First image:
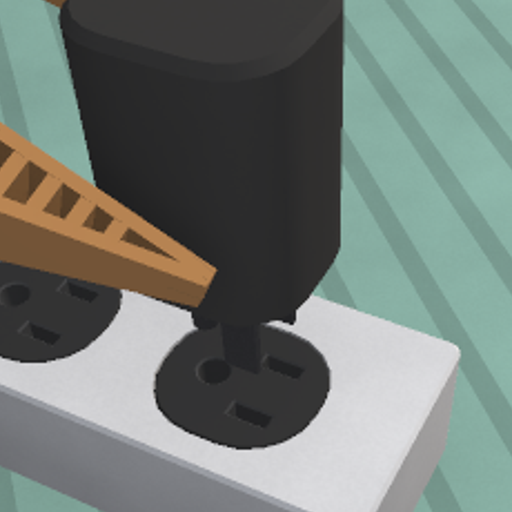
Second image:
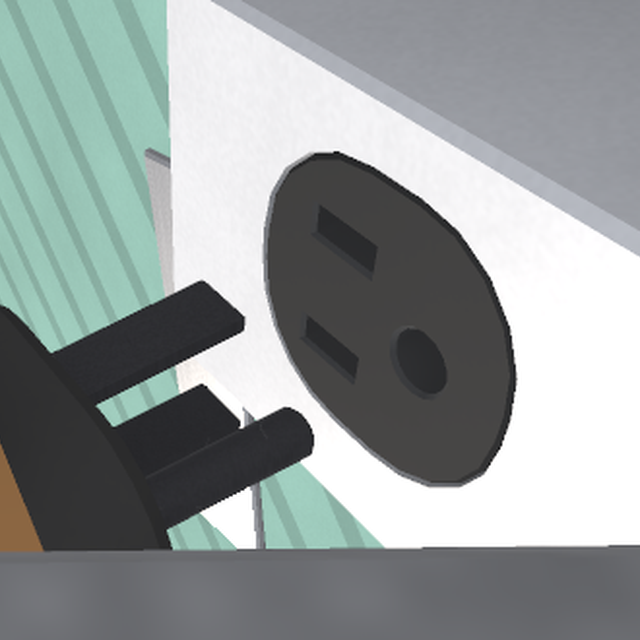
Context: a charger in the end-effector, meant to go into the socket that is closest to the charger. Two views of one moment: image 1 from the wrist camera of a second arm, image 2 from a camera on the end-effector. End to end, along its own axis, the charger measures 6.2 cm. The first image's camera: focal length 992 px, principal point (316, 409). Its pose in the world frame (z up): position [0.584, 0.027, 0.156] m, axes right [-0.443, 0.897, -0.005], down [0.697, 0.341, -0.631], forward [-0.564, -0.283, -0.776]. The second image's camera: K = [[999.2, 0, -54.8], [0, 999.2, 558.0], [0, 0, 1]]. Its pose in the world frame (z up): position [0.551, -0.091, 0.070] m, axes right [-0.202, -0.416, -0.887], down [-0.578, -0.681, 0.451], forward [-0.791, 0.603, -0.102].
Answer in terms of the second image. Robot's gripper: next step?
It's lined up and straight, so guide it straight in.
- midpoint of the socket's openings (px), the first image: (241, 380)
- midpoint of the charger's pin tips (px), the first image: (235, 332)
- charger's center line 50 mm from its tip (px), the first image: (210, 77)
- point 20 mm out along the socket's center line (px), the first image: (234, 302)
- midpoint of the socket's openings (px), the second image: (371, 326)
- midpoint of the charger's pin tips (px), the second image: (258, 389)
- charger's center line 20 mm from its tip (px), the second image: (60, 489)
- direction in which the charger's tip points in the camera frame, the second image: [0.89, -0.45, 0.10]
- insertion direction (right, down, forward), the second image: [0.89, -0.45, 0.10]
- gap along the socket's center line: 12.2 mm
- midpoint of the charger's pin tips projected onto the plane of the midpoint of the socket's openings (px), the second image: (374, 330)
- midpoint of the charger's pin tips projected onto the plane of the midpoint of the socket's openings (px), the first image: (240, 379)
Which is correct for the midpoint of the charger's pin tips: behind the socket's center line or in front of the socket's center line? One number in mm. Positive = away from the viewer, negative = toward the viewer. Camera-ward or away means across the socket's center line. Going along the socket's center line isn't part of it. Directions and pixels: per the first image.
+0.4
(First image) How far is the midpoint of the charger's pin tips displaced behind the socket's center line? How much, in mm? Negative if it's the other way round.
+0.4
